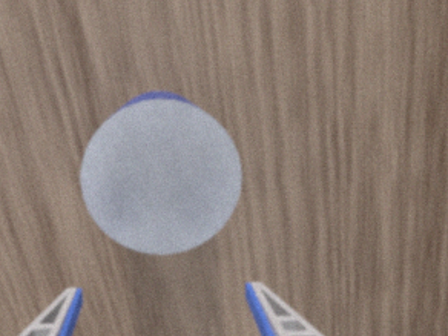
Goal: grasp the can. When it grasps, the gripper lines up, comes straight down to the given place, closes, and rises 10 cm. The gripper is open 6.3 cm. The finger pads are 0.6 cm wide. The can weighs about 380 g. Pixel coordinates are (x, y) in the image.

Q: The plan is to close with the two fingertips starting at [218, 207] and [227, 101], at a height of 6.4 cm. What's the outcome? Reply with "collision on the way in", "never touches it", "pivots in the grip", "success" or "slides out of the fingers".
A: slides out of the fingers
